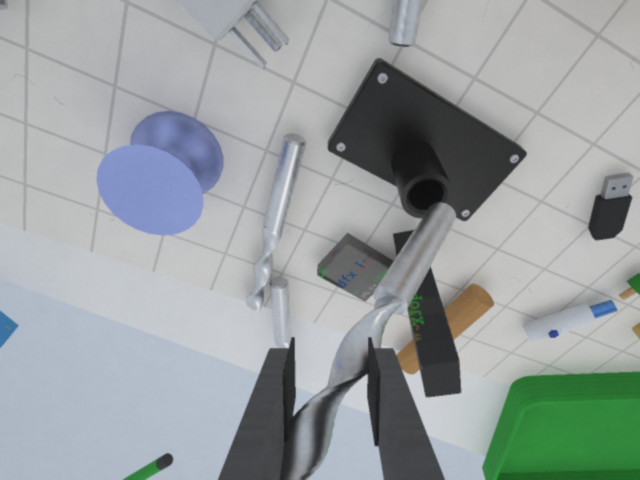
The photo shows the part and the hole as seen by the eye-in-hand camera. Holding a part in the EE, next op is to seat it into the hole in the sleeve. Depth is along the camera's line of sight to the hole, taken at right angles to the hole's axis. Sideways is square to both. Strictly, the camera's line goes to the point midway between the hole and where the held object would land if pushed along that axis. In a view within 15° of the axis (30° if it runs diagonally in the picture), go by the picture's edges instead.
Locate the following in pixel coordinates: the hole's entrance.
(426, 197)
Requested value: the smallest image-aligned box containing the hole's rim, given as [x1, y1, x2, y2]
[409, 181, 444, 211]
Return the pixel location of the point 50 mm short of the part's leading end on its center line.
(394, 294)
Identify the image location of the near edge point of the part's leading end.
(439, 203)
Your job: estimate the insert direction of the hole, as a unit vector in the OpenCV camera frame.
[0.00, -0.60, 0.80]
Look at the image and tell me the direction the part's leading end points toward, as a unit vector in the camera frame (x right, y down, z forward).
[0.49, -0.57, 0.66]
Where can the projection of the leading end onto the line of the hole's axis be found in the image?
(432, 212)
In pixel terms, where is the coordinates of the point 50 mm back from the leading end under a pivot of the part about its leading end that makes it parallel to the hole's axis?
(479, 302)
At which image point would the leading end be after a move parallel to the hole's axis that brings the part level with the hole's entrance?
(436, 198)
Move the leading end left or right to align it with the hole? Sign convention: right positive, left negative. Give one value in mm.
-3.4
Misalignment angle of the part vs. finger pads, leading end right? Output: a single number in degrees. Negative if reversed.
30
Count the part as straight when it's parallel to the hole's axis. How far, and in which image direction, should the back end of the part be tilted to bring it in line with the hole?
28° to the right
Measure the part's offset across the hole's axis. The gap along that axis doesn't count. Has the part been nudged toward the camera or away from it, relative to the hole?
Away from it
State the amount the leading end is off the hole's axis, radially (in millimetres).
4.1 mm
